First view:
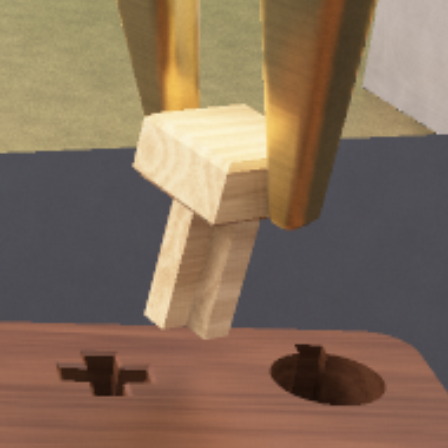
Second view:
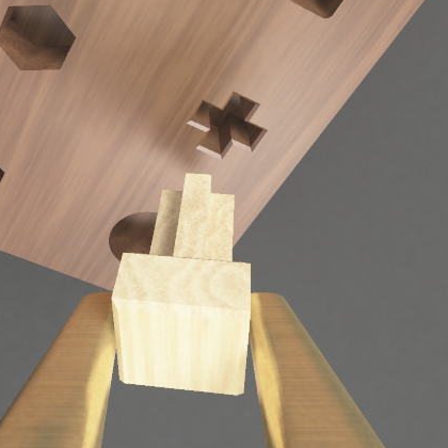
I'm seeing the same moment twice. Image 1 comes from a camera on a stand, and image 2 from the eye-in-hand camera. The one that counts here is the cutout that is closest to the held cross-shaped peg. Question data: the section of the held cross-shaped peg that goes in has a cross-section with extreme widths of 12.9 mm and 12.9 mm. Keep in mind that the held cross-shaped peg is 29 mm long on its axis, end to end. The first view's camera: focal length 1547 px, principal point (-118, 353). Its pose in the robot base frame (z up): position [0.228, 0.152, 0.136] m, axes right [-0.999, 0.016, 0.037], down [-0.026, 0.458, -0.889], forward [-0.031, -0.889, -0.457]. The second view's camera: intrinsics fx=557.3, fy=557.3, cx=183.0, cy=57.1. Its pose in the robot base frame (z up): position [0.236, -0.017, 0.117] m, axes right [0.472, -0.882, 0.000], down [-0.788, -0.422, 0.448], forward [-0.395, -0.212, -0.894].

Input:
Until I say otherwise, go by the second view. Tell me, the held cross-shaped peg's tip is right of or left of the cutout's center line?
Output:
left
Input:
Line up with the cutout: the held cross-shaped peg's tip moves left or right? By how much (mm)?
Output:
6.5 mm right
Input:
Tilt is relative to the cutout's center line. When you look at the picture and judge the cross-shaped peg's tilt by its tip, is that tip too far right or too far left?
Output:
The tip is too far right.
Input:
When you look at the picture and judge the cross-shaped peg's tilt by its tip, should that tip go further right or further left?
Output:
The tip should go further left.
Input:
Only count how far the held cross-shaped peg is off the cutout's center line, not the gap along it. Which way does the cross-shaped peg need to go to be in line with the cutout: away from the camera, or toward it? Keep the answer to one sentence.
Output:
It needs to go toward the camera.
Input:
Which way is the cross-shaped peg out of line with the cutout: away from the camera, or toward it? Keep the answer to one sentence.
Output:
It is out of line away from the camera.
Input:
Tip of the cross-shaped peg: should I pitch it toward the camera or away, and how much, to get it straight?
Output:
Away, 2°
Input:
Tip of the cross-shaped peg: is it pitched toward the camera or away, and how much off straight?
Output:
Toward, 2°
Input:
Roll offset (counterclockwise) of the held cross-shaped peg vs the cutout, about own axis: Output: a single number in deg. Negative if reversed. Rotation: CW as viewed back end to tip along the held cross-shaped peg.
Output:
+28
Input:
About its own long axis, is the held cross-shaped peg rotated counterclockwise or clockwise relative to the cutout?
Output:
counterclockwise
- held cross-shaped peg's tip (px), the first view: (188, 315)
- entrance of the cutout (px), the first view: (106, 372)
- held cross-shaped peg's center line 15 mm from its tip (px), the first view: (212, 224)
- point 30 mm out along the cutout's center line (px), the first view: (128, 184)
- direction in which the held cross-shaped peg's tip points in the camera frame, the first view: [-0.13, 0.85, 0.52]
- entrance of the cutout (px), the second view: (227, 126)
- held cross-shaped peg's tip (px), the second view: (198, 201)
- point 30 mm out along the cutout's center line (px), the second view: (242, 244)
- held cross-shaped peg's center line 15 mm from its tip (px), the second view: (190, 268)
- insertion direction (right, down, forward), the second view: [0.00, -0.45, 0.89]
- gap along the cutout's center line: 10.1 mm
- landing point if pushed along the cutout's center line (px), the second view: (196, 166)
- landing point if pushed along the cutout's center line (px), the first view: (179, 376)
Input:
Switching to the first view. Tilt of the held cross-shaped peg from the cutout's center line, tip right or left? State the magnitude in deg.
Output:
6° left
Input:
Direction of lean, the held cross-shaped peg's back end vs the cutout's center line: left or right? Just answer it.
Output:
right
